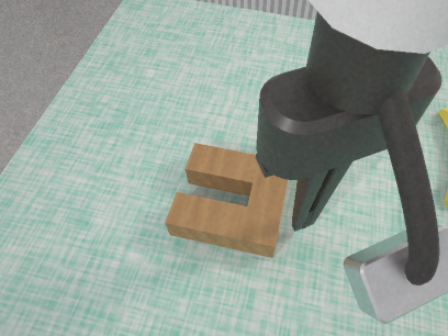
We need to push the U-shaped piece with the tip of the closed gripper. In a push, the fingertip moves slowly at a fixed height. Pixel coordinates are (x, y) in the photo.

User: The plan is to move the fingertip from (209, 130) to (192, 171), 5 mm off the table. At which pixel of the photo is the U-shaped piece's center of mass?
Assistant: (235, 198)

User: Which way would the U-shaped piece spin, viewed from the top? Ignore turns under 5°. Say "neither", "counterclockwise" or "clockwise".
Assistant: counterclockwise
